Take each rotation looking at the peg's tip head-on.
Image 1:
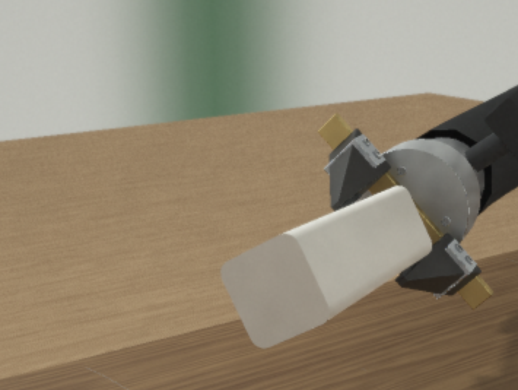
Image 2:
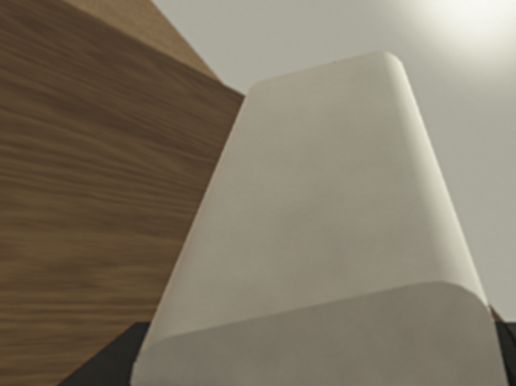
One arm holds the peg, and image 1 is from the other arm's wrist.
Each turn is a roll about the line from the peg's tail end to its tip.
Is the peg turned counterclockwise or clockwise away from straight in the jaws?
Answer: Clockwise
